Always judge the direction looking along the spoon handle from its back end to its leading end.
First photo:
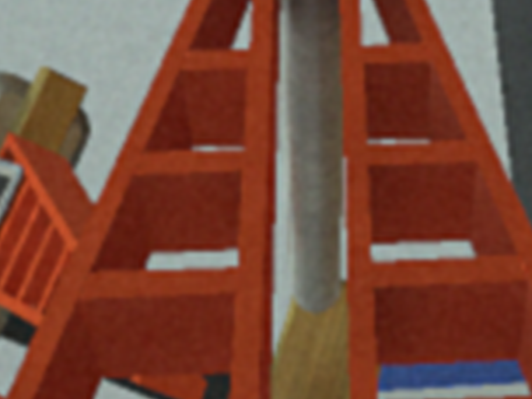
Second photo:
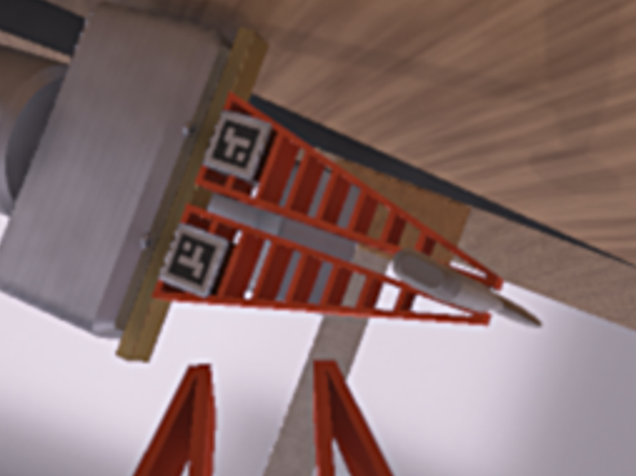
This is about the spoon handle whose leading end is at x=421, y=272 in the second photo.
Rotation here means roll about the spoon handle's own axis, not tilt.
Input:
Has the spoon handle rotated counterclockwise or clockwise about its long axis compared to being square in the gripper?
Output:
counterclockwise

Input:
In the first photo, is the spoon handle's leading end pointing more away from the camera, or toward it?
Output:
away

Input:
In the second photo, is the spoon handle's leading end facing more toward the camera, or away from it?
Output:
toward

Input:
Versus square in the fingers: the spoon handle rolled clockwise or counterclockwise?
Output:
counterclockwise
